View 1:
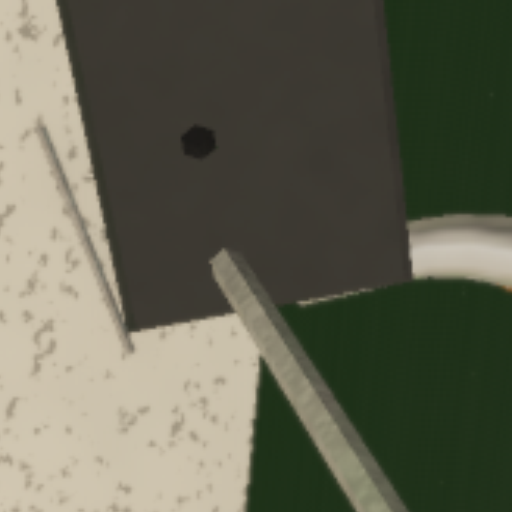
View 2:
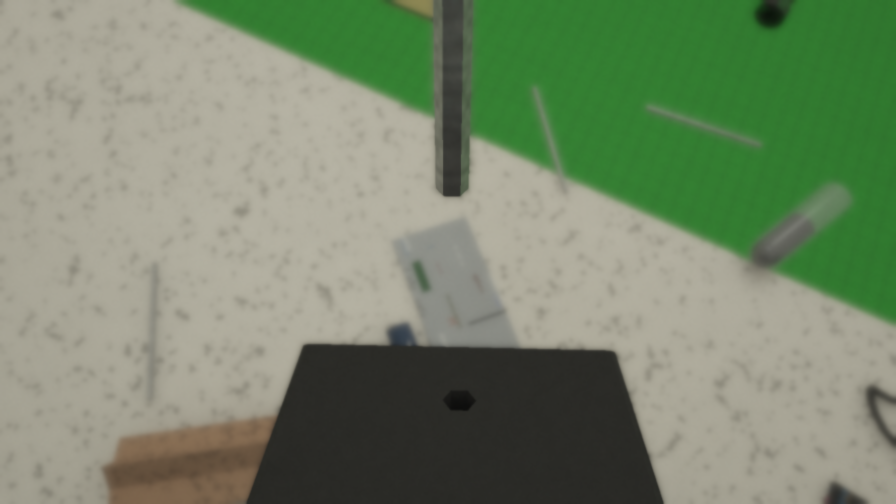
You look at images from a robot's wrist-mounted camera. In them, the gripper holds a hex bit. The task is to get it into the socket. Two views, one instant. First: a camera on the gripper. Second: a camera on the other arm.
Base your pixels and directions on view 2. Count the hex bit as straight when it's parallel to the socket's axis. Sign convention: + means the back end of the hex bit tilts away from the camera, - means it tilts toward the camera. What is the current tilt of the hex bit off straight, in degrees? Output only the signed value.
-8.9

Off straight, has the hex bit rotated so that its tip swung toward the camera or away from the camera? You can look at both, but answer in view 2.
Away from the camera

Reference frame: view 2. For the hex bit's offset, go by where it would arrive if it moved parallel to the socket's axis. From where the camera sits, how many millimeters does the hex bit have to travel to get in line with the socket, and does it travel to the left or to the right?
1 mm, to the right

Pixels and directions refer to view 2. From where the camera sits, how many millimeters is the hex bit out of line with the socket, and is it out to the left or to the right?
1 mm, to the left
